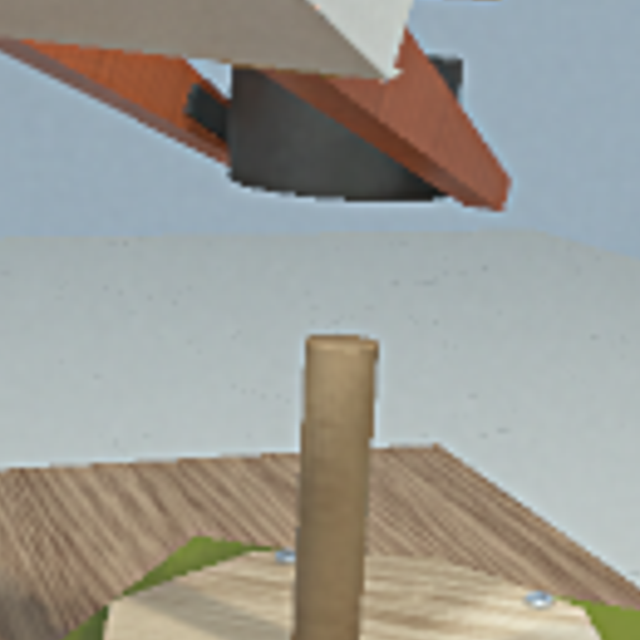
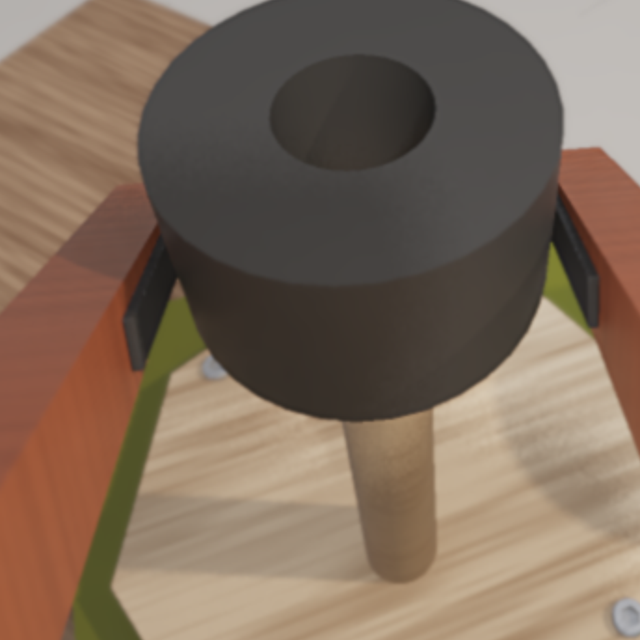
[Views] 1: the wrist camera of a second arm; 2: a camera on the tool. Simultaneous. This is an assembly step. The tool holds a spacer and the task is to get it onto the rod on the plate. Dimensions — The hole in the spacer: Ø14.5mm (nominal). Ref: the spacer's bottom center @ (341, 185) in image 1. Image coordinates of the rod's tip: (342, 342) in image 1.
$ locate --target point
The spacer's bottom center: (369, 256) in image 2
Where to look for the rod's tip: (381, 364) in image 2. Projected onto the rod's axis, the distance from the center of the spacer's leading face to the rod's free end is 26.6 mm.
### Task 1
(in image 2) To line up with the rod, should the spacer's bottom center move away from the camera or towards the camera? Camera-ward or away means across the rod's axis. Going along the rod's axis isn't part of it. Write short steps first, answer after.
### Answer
Image 2: bottom at (369, 256), rod at (381, 364)
Image 1: bottom at (341, 185), rod at (342, 342)
Let g be the gap along the axis, d the offset away from image 2's camera, and s the offset to the right in image 2
s ≈ -0.1 mm
In image 2 it looks 10.9 mm out along the axis: 0.5 g + 0.86 d = 10.9
In image 1 it looks 25.4 mm out along the axis: 0.97 g + 0.2 d - 0.11 s = 25.4
Solving: g = 26.8 mm, d = -2.9 mm
Final answer: away
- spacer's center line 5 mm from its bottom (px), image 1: (342, 154)
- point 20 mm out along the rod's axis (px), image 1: (348, 224)
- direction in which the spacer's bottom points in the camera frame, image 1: [-0.08, 0.94, 0.32]
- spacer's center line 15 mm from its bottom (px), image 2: (358, 157)
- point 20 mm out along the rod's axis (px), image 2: (371, 270)
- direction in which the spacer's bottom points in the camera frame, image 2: [0.01, 0.71, 0.70]
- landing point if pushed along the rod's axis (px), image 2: (383, 385)
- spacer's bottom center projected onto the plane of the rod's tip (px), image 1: (332, 344)
